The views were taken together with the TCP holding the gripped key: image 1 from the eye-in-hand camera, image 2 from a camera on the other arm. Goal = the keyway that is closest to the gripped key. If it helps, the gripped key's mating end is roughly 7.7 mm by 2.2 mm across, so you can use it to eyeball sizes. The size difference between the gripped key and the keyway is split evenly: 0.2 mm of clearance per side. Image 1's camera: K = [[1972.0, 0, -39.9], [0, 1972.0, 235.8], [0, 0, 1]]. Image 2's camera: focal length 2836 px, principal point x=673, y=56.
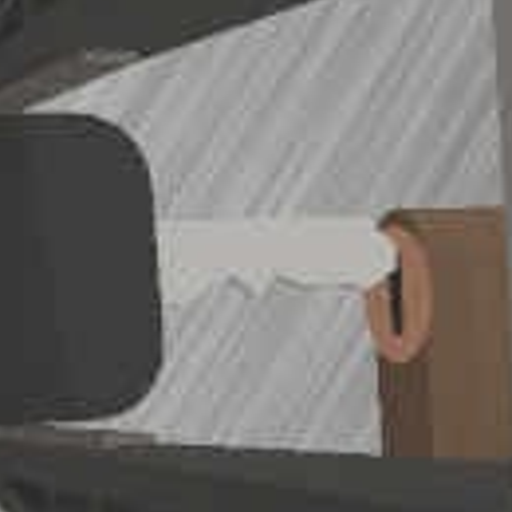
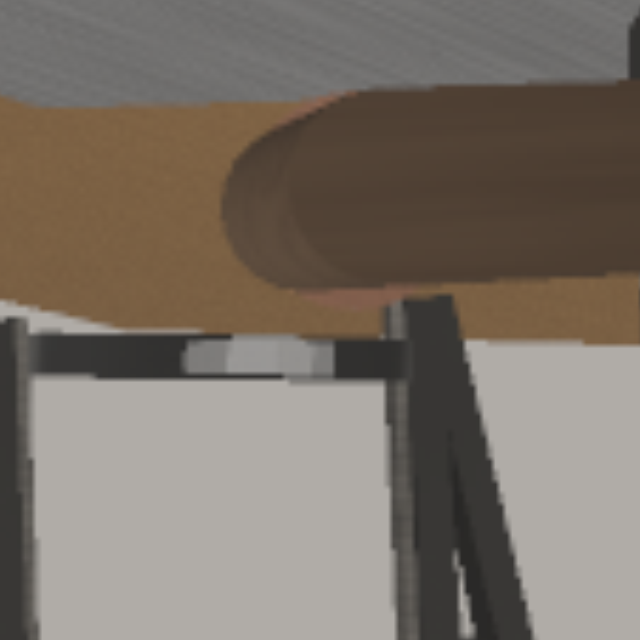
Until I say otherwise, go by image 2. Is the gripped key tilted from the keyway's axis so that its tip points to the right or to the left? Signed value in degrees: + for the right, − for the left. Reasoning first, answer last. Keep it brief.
Tip at x=295, y=358
50 mm back along its center line: x=191, y=357
If it were straight, that would be at x=191, y=357
The difference has a component of 0.0 px to the right
At about 12.5 px/mm, that's 0.0 / 12.5 = 0.0 mm
Its back end leans asin(0.0 / 50) = 0° that way
Answer: 0
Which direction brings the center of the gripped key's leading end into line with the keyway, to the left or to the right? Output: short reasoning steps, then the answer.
Tip at x=295, y=358, keyway at x=355, y=200
Gap along the axis ≈ 5.7 mm
Pushed straight in, it lands at x=310, y=358
Its miss has a component of 43.1 px to the left
Scale that way ≈ 15.96 px/mm
Offset = 43.1 / 15.96 = 2.7 mm
Answer: right
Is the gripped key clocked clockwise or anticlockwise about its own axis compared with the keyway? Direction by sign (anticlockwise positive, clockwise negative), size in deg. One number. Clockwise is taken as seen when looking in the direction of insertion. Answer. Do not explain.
4
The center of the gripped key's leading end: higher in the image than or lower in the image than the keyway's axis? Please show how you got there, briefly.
Tip at x=295, y=358, keyway at x=355, y=200
Gap along the axis ≈ 5.7 mm
Pushed straight in, it lands at x=310, y=358
Its miss has a component of 158.2 px toward the bottom of the picture
Scale that way ≈ 16.15 px/mm
Offset = 158.2 / 16.15 = 9.8 mm
Answer: lower
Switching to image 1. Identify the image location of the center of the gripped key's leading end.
x=390, y=257
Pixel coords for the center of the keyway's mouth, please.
x=396, y=294
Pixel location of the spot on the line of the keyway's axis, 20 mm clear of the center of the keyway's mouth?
x=210, y=300
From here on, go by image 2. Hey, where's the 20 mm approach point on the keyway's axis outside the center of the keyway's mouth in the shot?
x=301, y=215
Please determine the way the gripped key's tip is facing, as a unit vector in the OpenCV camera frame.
[0.29, -0.10, -0.95]
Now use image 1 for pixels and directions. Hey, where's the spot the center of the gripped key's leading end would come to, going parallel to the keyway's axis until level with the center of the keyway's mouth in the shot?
x=443, y=255
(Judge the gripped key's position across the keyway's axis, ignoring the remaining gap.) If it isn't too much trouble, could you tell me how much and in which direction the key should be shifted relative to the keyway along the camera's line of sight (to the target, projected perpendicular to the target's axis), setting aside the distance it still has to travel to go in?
9.5 mm away from the camera
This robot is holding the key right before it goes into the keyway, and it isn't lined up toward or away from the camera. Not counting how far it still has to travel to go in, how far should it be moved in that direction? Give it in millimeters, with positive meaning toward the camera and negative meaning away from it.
-9.5 mm
